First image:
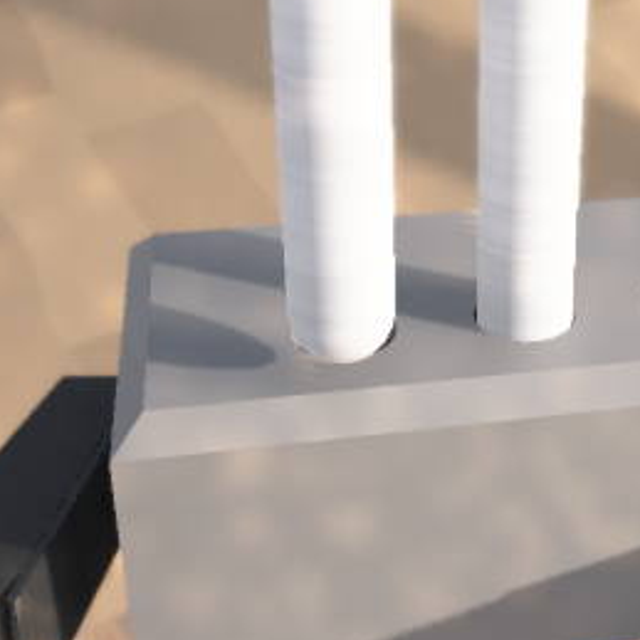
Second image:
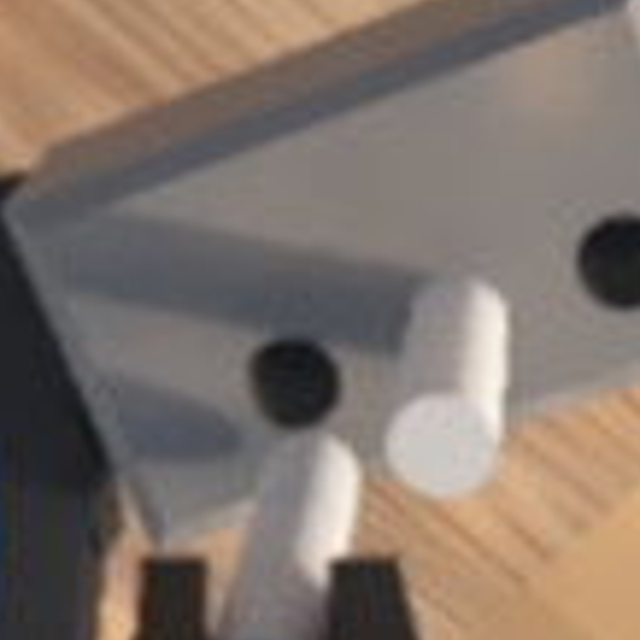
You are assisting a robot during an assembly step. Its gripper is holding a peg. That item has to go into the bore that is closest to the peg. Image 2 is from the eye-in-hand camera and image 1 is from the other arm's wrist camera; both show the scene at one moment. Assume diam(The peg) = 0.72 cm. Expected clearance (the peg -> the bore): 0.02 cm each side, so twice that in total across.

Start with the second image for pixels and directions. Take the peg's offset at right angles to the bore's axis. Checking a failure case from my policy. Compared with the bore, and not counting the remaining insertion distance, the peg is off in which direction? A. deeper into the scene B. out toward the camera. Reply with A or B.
A
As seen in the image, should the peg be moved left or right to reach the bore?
Left
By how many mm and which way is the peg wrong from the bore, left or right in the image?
3.1 mm right
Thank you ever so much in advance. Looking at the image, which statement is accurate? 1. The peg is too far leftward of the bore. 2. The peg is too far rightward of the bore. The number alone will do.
2
